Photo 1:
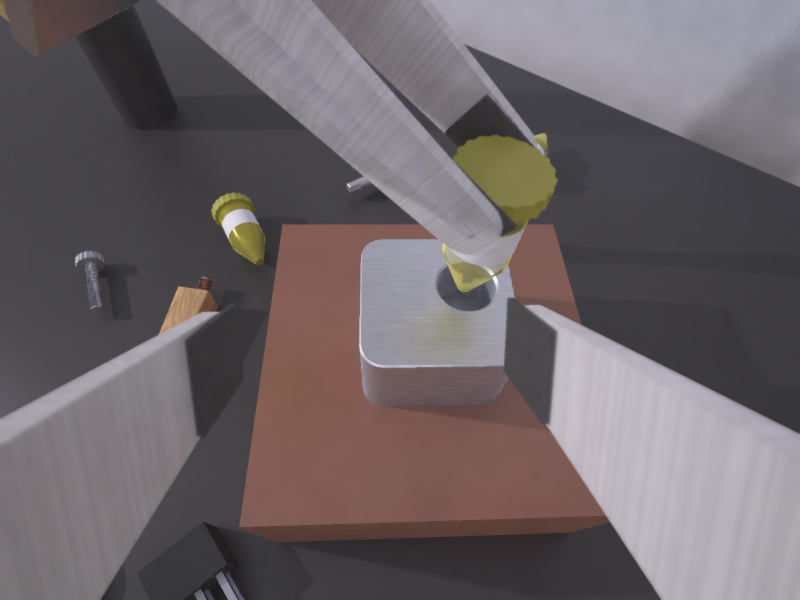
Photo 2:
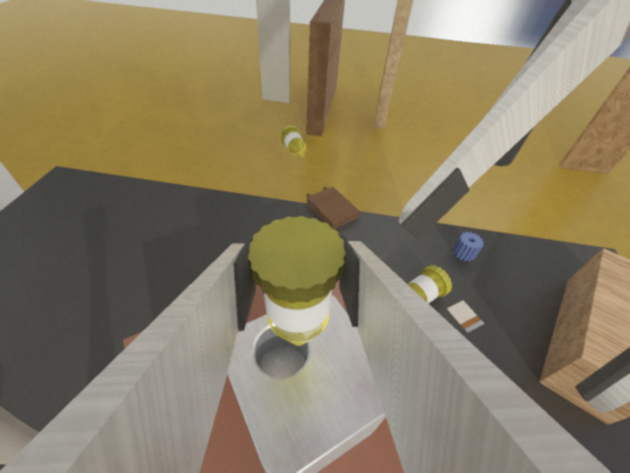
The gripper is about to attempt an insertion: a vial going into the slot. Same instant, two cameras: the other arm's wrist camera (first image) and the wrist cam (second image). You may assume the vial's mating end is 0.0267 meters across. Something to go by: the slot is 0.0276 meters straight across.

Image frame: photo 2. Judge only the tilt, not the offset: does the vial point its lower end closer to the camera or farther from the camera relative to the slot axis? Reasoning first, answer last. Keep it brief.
If it were straight, the vial would be seen about 25° from end-on
It's seen about 27° from end-on
Its rear end leans 27 - 25 = 2° farther from the camera, so its lower end points closer to the camera
Answer: closer

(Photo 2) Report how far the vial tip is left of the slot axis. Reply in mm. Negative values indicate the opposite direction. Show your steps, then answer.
Lower end at x=298, y=338, slot at x=281, y=348
Gap along the axis ≈ 10.3 mm
Pushed straight in, it lands at x=298, y=347
Its miss has a component of 17.0 px right
Scale that way ≈ 1.98 px/mm
Offset = 17.0 / 1.98 = 8.6 mm
Answer: -8.6
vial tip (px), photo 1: x=464, y=285
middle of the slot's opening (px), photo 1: x=466, y=284
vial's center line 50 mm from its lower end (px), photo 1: x=493, y=202
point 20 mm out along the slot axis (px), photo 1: x=474, y=258
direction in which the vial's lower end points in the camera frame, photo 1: [-0.08, 0.54, 0.84]
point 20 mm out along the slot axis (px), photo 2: x=280, y=330
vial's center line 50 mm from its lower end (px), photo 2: x=297, y=275
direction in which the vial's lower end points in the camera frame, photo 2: [-0.03, 0.70, 0.71]
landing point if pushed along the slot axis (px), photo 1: x=460, y=298
